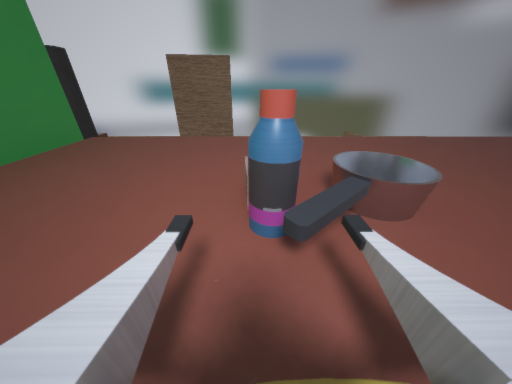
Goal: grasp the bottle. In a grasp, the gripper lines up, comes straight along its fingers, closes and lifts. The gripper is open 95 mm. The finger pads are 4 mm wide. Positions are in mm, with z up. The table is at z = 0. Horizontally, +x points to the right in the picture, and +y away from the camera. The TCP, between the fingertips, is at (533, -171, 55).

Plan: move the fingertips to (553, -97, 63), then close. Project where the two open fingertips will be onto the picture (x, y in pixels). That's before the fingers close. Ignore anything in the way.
(234, 166) and (333, 166)

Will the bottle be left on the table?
No

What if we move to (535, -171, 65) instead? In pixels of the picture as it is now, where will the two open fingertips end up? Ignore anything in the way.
(192, 206) and (347, 205)

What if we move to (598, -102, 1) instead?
(278, 220) and (364, 220)
